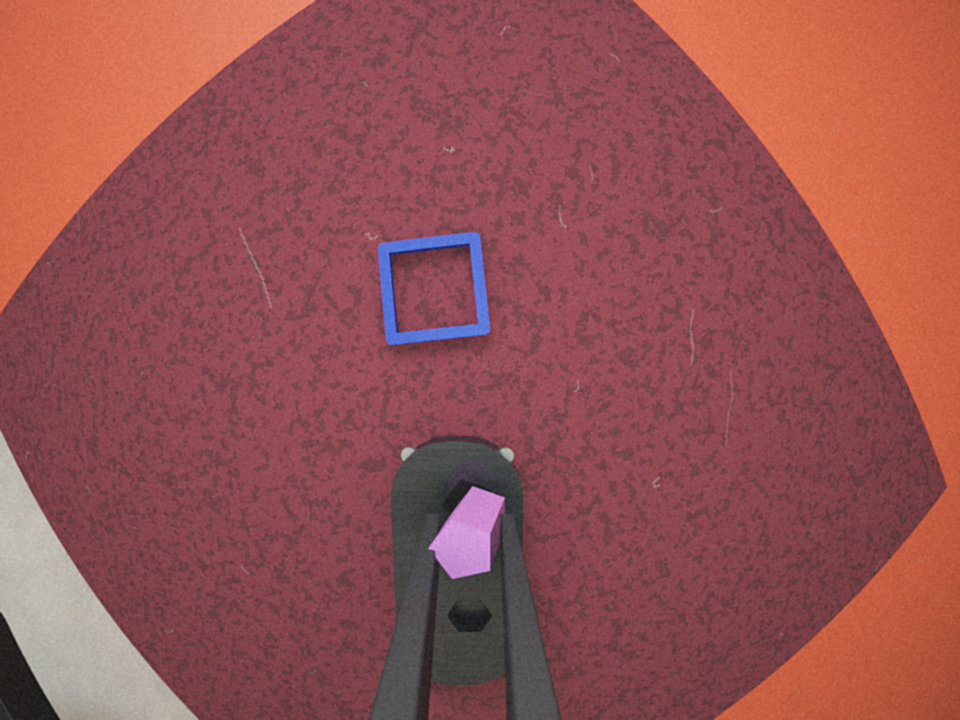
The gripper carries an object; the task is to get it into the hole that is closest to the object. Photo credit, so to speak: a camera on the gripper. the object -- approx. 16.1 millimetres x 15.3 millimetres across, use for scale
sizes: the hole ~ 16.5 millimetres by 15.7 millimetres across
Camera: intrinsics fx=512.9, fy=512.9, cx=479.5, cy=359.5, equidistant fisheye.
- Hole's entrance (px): (469, 504)
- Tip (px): (481, 512)
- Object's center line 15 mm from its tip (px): (472, 529)
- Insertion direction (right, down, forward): [0.00, -0.01, 1.00]
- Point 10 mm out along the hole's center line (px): (468, 514)
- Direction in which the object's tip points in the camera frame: [0.16, -0.03, 0.99]
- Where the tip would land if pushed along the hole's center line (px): (481, 504)
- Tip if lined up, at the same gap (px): (468, 512)

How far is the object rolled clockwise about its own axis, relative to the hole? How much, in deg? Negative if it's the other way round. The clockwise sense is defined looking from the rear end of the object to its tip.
0.0

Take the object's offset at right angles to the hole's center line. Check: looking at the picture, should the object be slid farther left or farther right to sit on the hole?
Farther left

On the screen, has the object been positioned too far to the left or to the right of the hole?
It has been positioned too far to the right.

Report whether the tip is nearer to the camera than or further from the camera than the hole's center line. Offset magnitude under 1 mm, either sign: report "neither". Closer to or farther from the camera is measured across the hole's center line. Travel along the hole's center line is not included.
neither

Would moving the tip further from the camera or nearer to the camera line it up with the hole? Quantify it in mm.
Further, 0.3 mm

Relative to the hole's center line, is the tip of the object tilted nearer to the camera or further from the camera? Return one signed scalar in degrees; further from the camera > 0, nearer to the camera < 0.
-2.0
